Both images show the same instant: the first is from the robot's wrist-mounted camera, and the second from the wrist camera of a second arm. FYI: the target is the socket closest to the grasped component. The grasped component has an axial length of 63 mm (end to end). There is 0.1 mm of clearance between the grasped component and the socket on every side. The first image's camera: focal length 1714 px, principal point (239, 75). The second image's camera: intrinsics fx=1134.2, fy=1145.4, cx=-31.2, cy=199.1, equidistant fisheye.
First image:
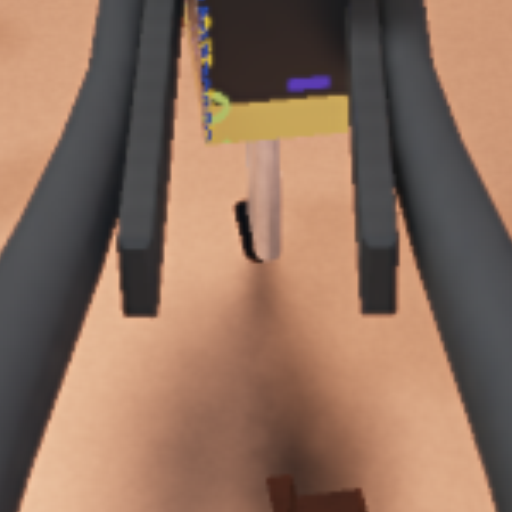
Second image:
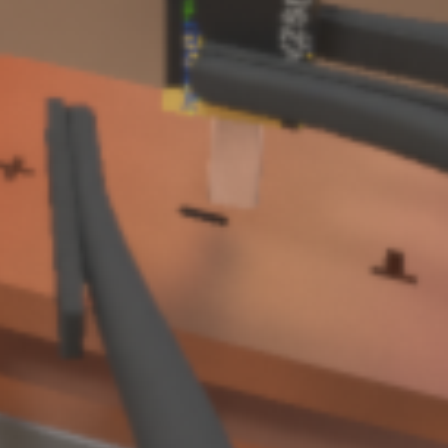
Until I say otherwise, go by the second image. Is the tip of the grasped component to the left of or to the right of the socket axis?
Right
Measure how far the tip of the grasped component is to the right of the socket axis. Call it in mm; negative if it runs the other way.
3.8
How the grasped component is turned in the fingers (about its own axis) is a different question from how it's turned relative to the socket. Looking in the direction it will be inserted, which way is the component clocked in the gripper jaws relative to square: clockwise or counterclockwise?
Counterclockwise
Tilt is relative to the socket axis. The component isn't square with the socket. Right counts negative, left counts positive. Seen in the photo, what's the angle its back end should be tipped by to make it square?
-8°
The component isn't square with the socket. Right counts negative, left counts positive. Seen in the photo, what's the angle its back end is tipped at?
8°
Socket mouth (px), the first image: (252, 230)
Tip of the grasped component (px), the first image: (264, 234)
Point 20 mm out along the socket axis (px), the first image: (260, 58)
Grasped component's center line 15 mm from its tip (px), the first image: (261, 89)
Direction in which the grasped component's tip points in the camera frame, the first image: [0.03, 0.82, 0.57]
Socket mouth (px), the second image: (203, 215)
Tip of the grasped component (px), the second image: (232, 201)
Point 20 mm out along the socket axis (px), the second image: (228, 98)
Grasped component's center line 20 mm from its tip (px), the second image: (240, 80)
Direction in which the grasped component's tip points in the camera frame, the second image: [0.08, 0.81, 0.58]
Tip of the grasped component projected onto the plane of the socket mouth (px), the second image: (228, 221)
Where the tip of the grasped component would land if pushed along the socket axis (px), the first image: (263, 261)
